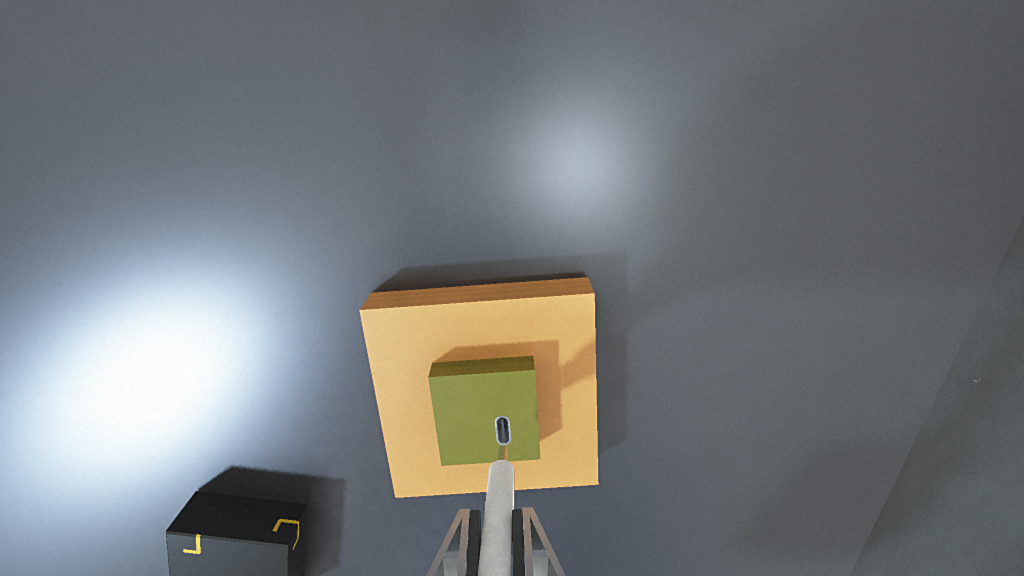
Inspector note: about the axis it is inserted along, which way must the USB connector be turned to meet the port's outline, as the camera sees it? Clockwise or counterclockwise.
counterclockwise
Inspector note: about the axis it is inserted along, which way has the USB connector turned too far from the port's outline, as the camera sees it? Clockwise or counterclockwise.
clockwise
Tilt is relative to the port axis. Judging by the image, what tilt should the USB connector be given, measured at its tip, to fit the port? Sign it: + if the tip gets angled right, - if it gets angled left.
-2°
